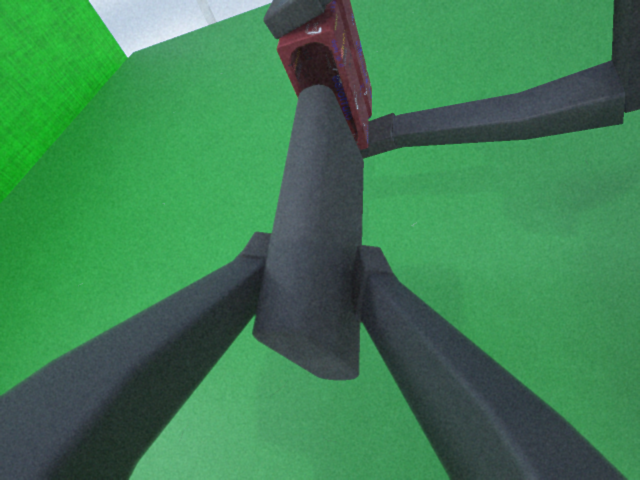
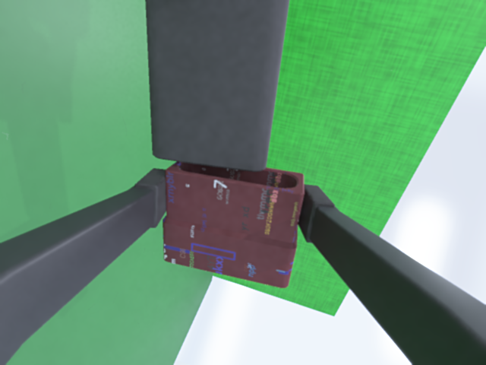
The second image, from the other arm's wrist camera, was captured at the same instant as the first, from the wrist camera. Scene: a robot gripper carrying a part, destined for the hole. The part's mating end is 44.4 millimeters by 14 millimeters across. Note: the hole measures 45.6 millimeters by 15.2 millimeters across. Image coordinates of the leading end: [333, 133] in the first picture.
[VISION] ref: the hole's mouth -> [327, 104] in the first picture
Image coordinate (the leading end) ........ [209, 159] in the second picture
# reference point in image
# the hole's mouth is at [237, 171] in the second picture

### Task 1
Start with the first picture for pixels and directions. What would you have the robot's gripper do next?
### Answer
Twist the part 5° clockwise, as seen from its tail end. Shift the part 3.6 mm left and 11.2 mm closer to the camera. Then guide it straight in.
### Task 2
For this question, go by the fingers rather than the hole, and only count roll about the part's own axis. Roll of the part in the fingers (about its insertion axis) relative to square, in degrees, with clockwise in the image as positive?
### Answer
-30°
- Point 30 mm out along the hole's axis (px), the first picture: [321, 159]
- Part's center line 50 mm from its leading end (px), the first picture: [324, 234]
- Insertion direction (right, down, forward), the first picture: [0.08, -0.83, 0.55]
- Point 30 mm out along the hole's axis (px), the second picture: [245, 89]
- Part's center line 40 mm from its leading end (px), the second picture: [215, 45]
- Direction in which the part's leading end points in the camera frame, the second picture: [-0.10, 0.91, 0.41]
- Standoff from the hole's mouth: 2.5 mm
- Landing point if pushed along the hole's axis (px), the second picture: [209, 165]
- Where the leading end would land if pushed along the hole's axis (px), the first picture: [334, 129]
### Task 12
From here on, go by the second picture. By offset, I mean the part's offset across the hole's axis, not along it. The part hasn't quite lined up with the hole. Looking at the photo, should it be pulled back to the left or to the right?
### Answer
It should be pulled back to the right.
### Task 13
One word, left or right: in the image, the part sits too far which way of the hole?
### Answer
left
